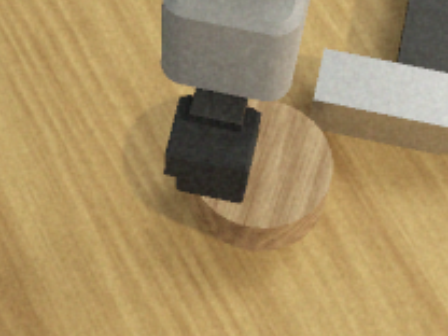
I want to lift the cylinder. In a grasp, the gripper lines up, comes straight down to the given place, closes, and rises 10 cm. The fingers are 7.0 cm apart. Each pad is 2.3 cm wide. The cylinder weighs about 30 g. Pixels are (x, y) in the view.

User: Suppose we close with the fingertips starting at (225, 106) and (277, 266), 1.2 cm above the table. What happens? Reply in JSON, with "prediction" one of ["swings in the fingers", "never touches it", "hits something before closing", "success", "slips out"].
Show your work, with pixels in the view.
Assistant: Way in: clear.
The fingers overlap it by 1.0 cm from their tips.
Width at the pads: 5.3 cm
Once gripped, the pads press on it head-on.
Weight: about 30 g
Center of mass: (259, 175), 0.4 cm horizontally from the middle of where it's gripped
The pads can hold that.
Answer: {"prediction": "success"}
